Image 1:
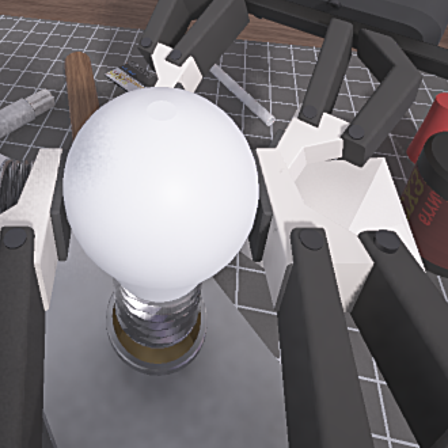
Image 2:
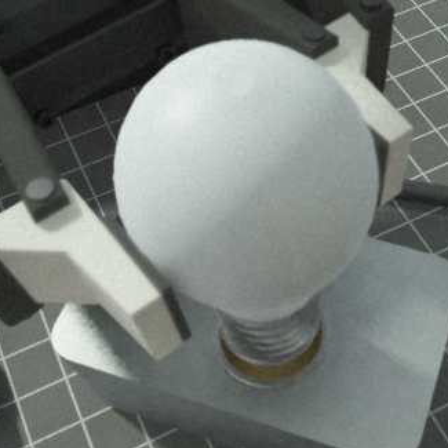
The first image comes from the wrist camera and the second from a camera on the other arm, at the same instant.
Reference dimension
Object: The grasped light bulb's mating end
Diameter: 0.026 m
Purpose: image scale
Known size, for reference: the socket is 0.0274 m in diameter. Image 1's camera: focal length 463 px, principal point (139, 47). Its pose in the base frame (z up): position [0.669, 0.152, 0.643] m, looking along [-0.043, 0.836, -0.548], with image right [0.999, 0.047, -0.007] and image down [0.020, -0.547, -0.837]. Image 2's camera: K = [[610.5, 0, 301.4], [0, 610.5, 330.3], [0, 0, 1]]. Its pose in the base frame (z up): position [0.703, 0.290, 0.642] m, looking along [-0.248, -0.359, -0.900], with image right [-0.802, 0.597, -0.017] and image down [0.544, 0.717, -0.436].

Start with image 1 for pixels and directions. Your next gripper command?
It's lined up and straight, so guide it straight in.
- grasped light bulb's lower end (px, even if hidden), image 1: (156, 304)
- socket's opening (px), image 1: (156, 314)
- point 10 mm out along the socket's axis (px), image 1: (156, 296)
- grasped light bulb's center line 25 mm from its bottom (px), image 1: (157, 256)
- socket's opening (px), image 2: (270, 331)
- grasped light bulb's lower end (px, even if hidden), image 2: (269, 322)
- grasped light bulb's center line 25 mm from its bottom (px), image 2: (261, 271)
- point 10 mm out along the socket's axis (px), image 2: (268, 314)
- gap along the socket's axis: 5.7 mm
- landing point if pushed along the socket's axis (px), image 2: (270, 331)
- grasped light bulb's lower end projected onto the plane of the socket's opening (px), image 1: (156, 314)
